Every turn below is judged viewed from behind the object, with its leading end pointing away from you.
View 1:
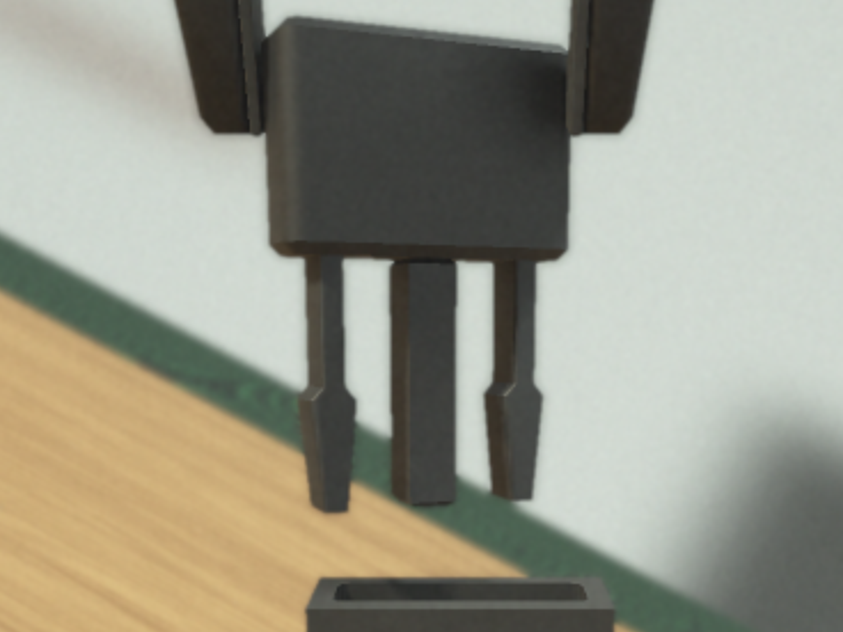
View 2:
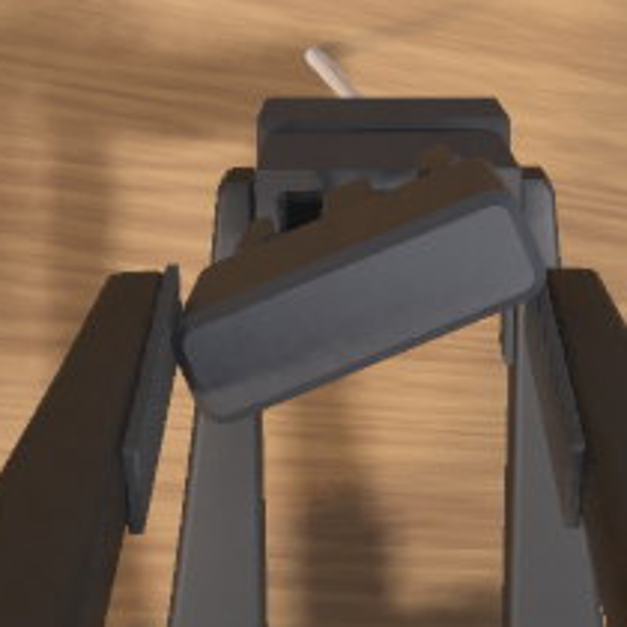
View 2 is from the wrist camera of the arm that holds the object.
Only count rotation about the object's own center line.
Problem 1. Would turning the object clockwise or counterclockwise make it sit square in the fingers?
Clockwise

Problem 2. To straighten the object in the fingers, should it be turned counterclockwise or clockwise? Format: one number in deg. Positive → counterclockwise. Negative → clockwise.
-22
